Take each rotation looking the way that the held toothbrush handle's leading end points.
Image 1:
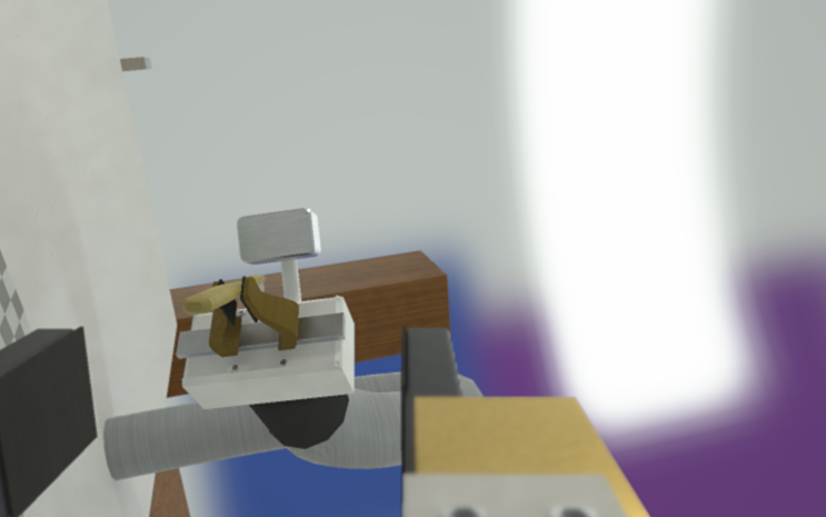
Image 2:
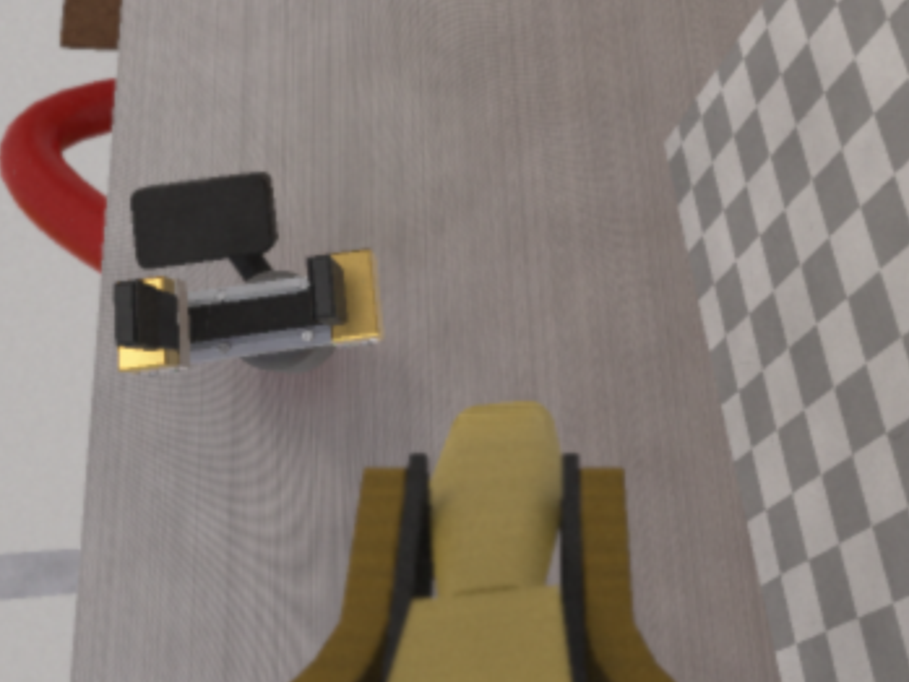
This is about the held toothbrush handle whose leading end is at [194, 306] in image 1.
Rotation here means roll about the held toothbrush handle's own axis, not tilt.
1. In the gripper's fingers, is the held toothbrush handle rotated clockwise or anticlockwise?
anticlockwise
